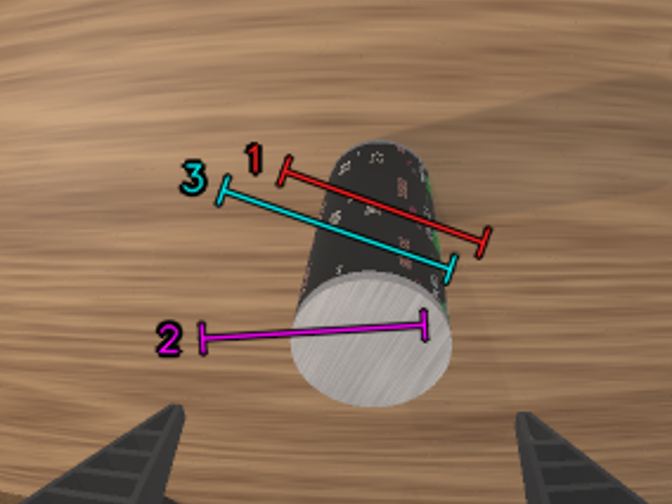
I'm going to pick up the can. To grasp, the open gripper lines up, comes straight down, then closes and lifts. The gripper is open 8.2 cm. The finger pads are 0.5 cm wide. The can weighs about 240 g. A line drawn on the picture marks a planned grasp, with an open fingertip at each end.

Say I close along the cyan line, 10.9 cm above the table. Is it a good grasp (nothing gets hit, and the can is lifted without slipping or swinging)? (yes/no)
no
